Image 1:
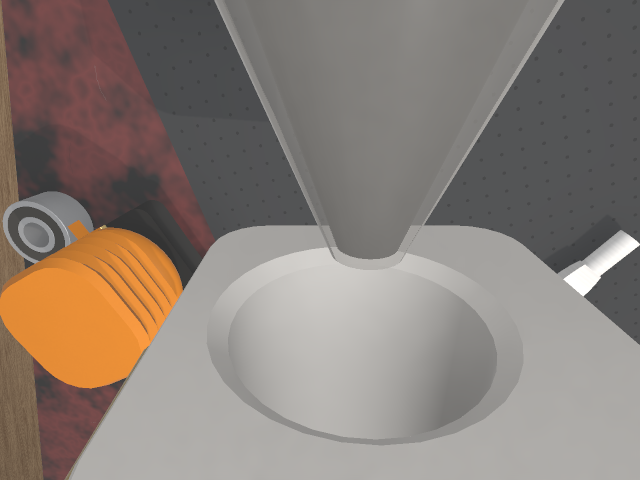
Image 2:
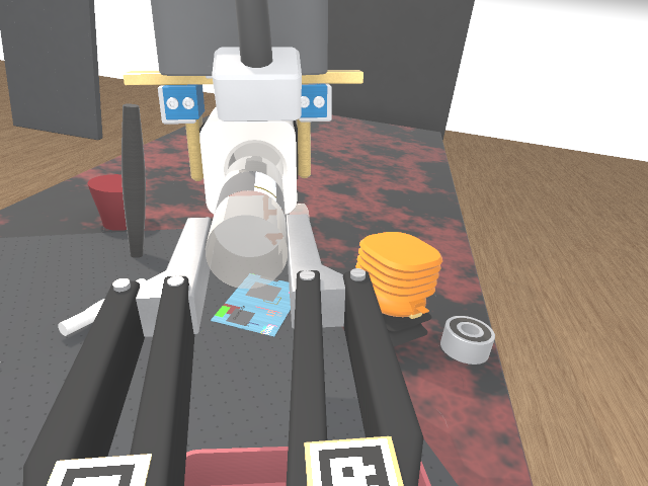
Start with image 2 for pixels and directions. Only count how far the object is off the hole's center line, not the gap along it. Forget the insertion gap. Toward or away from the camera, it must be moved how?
Away from the camera
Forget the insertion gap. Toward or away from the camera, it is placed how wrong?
Too much toward the camera
